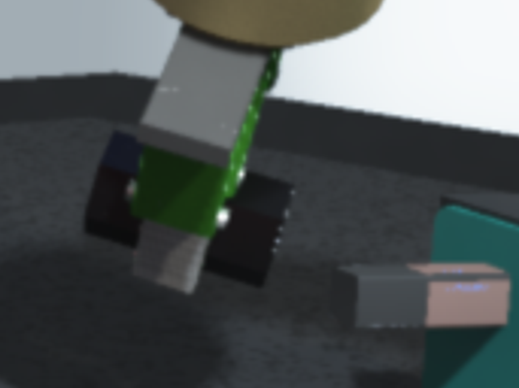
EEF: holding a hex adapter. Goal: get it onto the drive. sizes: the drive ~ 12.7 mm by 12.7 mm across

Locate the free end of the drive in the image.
[343, 297]
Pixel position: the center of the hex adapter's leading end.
[279, 237]
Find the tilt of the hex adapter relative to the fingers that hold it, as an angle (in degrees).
90°
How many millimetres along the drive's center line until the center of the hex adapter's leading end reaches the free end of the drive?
17.2 mm
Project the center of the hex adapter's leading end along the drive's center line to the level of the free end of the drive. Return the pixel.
[346, 236]
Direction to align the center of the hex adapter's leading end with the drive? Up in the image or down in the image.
Down
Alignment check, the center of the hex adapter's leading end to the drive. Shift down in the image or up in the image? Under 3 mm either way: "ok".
Down
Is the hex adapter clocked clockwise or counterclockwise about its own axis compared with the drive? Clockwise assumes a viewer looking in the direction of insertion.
Clockwise
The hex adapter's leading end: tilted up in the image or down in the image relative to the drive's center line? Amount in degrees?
Down, 19°
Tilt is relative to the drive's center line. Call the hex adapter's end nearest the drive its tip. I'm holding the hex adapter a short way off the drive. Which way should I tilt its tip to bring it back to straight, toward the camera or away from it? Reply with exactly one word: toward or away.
away
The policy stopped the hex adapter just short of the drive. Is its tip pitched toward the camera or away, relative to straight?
Its tip is pitched toward the camera.
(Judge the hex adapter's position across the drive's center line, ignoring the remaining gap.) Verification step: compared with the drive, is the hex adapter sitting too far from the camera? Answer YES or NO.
NO
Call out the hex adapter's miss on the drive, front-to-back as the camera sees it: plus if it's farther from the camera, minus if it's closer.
-2.7 mm
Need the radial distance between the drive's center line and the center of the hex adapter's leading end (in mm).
14.6 mm
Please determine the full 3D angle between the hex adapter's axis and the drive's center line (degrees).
34°
